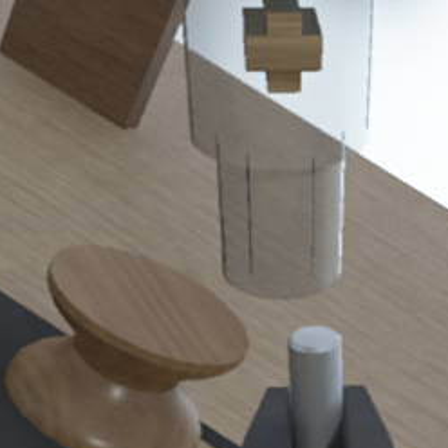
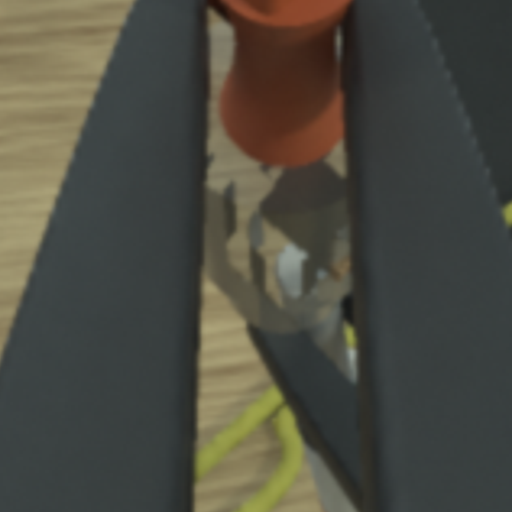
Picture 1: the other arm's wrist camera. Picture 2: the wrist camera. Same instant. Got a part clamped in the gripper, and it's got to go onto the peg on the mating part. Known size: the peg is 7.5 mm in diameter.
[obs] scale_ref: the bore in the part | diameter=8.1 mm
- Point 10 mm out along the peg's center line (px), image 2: (296, 238)
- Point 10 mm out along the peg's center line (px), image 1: (312, 268)
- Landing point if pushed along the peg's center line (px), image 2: (292, 300)
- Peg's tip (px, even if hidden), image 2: (303, 267)
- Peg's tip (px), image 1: (314, 336)
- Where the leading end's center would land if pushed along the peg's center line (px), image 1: (284, 344)
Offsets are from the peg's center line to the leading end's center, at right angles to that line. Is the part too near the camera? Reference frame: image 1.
Yes
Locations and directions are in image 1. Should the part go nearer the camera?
No
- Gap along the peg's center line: 10.7 mm
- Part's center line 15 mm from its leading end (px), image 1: (280, 160)
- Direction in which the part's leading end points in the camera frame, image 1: [-0.02, 0.79, 0.62]
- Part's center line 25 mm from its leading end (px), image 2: (284, 200)
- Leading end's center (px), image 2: (284, 270)
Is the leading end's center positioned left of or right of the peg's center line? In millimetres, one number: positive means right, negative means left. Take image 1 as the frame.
-4.1
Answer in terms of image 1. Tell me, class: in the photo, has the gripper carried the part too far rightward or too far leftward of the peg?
It has carried it too far leftward.
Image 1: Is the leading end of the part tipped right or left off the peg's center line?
Left
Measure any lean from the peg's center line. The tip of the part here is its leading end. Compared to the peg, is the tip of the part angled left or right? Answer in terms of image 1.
Left.
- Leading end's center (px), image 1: (281, 271)
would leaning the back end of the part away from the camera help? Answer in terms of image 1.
yes
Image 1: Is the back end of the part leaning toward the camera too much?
Yes
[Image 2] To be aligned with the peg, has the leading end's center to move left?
No
